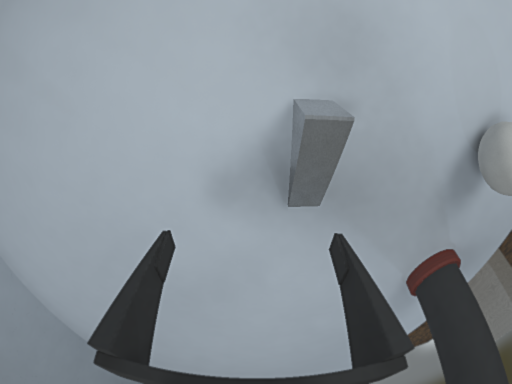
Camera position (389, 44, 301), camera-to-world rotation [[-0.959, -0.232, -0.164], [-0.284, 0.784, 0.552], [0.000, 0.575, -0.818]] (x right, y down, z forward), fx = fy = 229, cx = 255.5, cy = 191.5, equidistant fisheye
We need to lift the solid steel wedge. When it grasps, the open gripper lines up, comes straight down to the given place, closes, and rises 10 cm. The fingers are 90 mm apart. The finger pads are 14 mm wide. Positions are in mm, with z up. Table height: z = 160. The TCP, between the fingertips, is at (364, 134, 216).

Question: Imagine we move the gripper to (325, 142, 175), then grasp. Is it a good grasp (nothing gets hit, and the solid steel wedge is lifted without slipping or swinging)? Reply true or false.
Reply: false

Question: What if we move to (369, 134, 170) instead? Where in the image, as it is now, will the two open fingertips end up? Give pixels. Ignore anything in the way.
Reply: (183, 190) and (309, 192)

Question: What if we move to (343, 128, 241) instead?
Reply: (204, 277) and (379, 272)

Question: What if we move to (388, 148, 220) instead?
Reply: (135, 247) and (285, 255)

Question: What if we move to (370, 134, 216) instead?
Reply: (164, 236) and (323, 239)

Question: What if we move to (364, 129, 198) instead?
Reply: (181, 211) and (327, 213)
